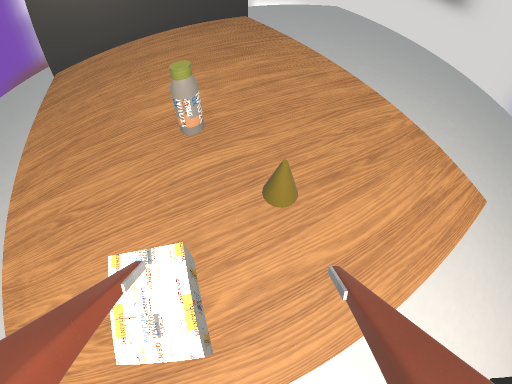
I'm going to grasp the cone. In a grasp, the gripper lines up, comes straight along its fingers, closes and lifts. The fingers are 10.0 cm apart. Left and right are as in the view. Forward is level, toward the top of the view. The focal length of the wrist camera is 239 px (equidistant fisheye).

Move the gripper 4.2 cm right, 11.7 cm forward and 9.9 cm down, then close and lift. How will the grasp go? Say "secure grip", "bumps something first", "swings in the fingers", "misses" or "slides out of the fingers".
slides out of the fingers
